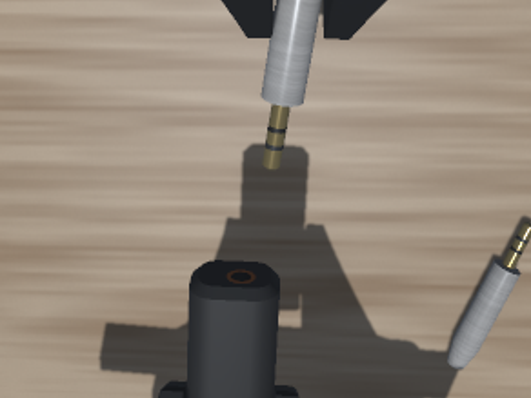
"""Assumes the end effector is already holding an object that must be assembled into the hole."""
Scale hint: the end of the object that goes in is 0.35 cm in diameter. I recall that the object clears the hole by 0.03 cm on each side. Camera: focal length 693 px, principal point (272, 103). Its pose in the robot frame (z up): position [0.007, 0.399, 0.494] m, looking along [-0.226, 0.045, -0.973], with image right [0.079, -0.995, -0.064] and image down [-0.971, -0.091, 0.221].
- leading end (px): (270, 167)
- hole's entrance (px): (241, 276)
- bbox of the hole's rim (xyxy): [231, 272, 251, 281]
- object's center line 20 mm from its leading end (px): (287, 67)
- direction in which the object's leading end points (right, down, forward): [-0.15, 0.93, 0.34]
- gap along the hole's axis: 2.28 cm
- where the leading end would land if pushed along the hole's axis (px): (265, 276)
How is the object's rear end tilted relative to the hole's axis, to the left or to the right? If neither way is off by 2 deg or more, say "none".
right
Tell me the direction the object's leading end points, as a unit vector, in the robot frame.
[-0.99, 0.08, -0.12]
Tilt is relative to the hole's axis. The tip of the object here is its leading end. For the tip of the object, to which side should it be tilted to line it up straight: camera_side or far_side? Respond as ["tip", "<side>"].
["tip", "camera_side"]
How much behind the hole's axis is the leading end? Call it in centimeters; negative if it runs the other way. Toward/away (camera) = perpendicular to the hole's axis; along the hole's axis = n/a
0.03
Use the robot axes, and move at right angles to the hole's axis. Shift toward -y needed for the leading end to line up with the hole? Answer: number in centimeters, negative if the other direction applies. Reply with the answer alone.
-0.47
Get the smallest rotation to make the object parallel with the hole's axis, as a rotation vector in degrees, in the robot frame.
[0, 7, 6]
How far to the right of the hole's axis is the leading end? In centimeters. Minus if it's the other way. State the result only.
0.47
